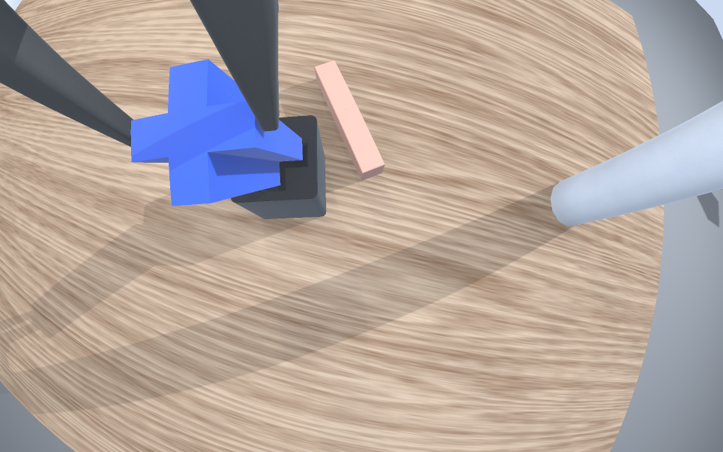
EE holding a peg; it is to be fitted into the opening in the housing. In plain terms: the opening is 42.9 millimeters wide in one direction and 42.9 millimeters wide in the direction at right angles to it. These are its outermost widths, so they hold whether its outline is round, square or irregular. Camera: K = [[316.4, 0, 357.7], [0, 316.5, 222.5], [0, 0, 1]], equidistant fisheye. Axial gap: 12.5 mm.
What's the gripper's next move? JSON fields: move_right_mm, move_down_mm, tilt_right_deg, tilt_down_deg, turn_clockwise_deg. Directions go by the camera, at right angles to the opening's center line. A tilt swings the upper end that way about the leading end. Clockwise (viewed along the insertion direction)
{"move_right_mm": 0.0, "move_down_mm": -0.7, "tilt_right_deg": -2, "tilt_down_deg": -17, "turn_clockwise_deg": 0}

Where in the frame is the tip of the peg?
[268, 151]

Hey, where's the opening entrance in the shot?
[273, 157]

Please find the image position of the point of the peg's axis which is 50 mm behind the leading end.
[243, 145]

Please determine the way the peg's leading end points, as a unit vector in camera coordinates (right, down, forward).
[-0.05, -0.16, 0.99]

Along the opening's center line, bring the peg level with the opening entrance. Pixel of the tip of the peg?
[273, 158]

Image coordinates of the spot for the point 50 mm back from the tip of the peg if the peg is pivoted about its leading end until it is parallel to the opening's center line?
[242, 114]

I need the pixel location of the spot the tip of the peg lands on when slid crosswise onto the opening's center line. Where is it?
[268, 150]
